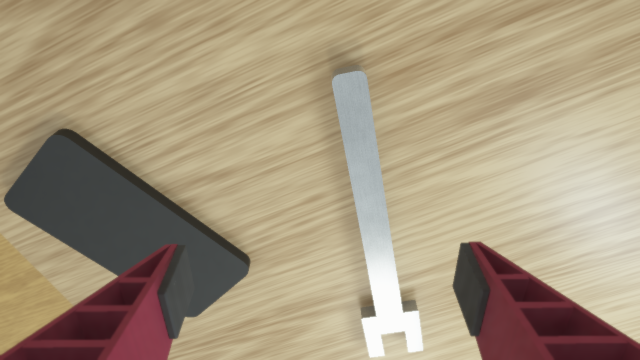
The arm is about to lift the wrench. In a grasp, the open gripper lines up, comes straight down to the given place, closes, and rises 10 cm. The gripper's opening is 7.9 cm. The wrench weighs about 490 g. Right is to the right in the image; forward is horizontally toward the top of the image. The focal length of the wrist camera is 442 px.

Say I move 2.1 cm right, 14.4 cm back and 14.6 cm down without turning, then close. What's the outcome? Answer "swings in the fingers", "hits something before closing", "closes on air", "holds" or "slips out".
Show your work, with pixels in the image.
Open fingertips: (296, 282) and (402, 281)
Their height above the table: 0.6 cm
Way in: clear.
The fingers overlap it by 0.6 cm from their tips.
Width at the pads: 1.9 cm
Once gripped, the pads press on it head-on.
Weight: about 490 g
Center of mass: (378, 247), 3.3 cm horizontally from the middle of where it's gripped
The pads can hold that.
Answer: holds

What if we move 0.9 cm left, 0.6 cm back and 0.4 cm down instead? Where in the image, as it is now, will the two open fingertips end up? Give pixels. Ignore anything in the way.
(169, 272) and (421, 269)
